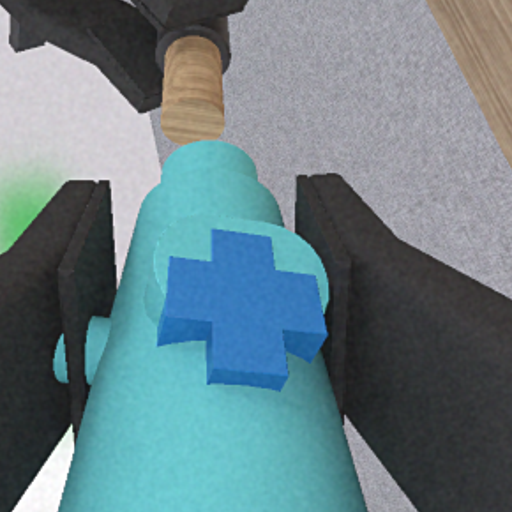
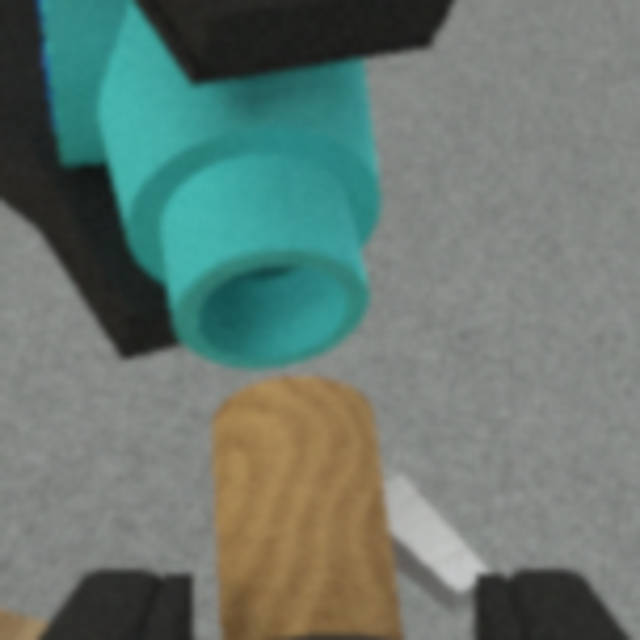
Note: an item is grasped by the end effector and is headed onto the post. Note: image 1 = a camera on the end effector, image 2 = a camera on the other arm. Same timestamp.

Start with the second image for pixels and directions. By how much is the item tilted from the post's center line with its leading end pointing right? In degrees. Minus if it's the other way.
5
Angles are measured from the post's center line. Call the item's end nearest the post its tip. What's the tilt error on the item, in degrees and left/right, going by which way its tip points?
5° right
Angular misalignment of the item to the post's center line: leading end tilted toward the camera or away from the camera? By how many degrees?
Away, 2°
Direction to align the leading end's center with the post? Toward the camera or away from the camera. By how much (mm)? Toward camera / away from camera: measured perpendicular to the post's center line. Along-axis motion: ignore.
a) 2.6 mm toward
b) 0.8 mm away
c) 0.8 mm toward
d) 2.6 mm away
a
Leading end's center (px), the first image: [209, 176]
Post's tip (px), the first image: [192, 124]
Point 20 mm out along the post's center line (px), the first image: [192, 211]
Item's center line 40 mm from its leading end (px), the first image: [211, 436]
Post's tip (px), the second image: [293, 424]
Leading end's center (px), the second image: [273, 313]
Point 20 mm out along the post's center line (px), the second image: [276, 224]
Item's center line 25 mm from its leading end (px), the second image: [232, 98]
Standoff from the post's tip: 12.7 mm
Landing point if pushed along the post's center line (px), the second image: [283, 445]
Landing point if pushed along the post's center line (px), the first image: [207, 123]
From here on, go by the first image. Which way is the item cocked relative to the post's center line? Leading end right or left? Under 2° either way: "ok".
ok
